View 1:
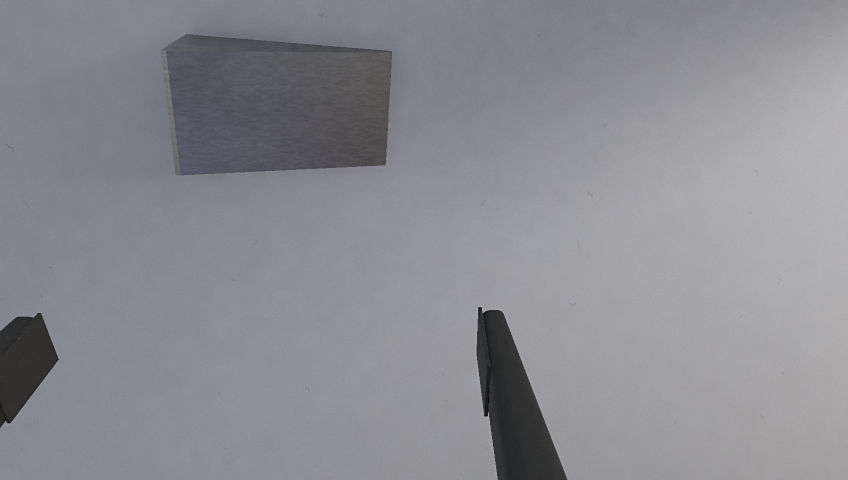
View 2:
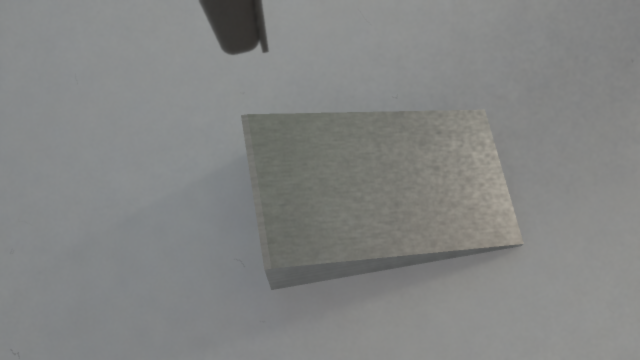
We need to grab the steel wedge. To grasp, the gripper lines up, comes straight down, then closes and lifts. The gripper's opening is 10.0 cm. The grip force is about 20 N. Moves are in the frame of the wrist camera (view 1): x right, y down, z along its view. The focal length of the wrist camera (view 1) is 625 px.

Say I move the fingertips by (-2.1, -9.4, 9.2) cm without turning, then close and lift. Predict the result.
It slips out of the fingers as they lift.

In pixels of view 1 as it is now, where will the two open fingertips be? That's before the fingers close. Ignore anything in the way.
(139, 54) and (400, 50)
